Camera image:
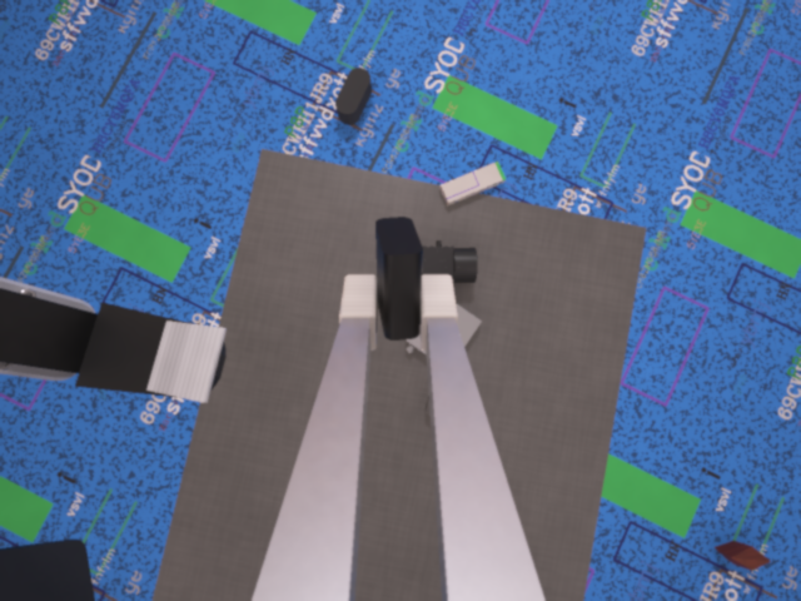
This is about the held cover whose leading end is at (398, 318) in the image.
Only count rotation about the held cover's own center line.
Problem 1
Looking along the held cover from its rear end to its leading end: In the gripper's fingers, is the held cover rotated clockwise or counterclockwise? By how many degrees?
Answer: counterclockwise, 9°

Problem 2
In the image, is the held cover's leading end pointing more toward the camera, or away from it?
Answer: away

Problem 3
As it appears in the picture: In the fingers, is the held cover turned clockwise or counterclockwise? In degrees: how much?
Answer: counterclockwise, 9°
